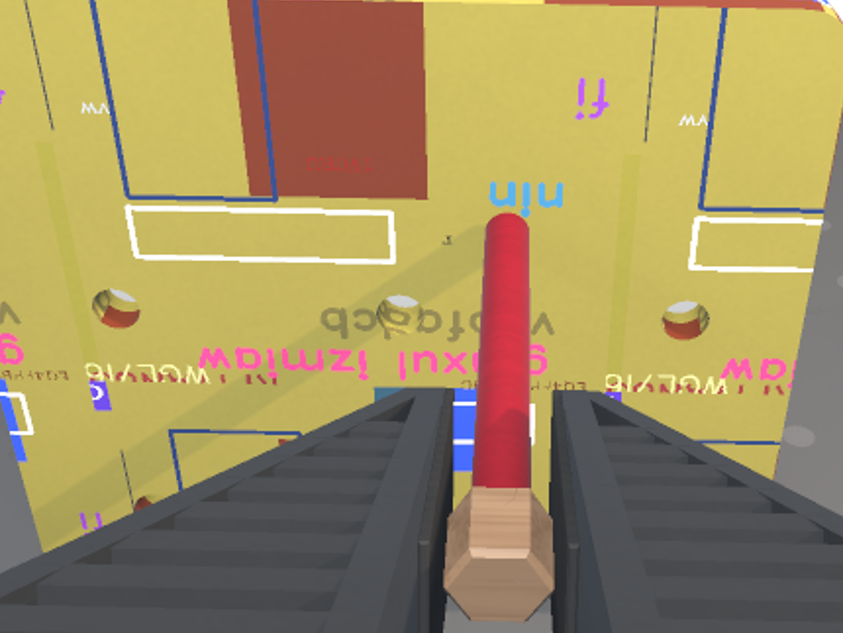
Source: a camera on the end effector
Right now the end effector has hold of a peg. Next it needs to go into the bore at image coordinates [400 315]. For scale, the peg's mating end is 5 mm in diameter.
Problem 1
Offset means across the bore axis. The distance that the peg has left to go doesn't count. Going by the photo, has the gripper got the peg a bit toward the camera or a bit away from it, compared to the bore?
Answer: A bit toward the camera, 13.5 mm.

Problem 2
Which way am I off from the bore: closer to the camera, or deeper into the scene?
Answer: Closer to the camera.

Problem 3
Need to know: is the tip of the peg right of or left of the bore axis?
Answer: right

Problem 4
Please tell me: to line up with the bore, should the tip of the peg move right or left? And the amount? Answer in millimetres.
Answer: left, 11.4 mm

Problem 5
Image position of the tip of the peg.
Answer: (507, 231)

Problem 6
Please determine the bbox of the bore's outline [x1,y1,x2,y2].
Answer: [376, 295, 424, 334]

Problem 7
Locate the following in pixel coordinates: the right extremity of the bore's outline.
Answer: (424, 317)

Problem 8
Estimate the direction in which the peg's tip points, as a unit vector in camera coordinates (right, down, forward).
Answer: [0.01, -0.55, 0.84]

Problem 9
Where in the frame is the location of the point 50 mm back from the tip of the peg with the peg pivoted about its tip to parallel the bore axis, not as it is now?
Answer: (499, 561)

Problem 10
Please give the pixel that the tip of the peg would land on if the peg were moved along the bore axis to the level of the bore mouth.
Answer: (507, 227)

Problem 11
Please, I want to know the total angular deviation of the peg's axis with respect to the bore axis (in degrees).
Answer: 0.0 deg
